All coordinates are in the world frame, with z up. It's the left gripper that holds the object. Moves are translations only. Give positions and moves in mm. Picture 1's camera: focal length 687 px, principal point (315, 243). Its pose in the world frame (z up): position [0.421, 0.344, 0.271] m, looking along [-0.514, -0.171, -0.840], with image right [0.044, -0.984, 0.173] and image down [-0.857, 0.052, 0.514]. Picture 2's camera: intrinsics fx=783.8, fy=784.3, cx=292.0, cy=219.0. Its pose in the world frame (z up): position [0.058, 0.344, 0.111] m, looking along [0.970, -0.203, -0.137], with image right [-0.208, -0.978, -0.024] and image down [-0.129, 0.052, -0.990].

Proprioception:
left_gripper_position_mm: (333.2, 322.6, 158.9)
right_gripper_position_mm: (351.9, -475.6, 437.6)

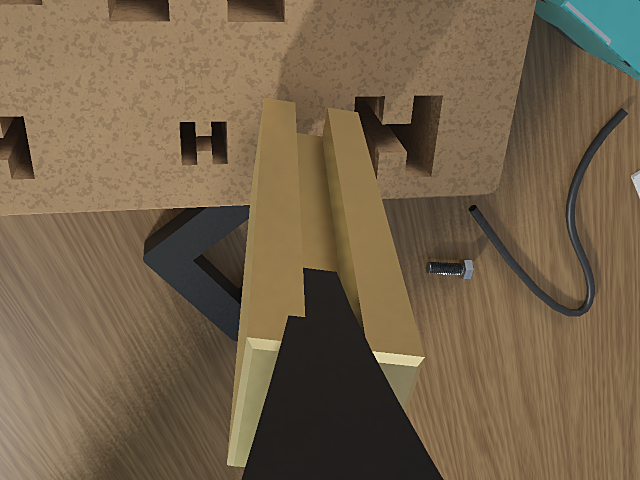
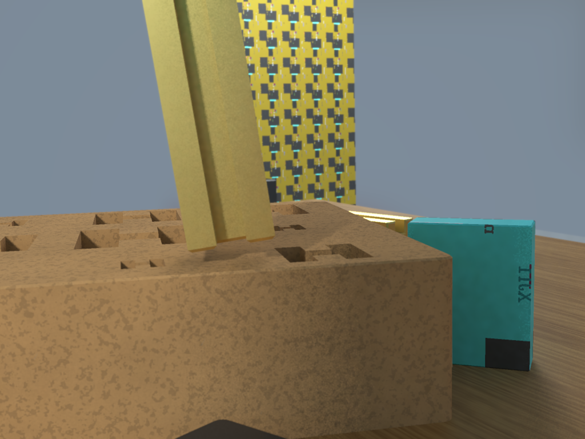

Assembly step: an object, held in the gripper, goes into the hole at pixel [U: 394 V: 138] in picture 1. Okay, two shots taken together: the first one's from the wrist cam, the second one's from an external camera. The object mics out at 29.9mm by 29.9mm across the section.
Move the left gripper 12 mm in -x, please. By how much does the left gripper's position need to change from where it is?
(-12.0, 0.0, 0.0)
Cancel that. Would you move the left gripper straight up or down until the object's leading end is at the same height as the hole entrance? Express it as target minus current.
(0.0, 0.0, -6.8)
